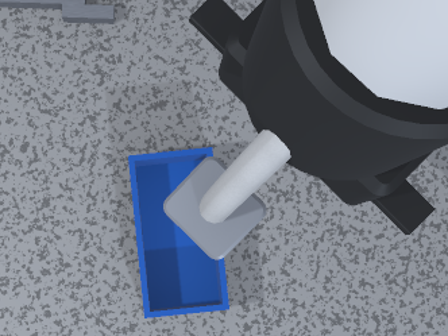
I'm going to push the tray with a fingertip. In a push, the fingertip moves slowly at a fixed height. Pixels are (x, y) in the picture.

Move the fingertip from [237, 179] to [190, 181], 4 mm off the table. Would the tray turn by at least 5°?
Yes.
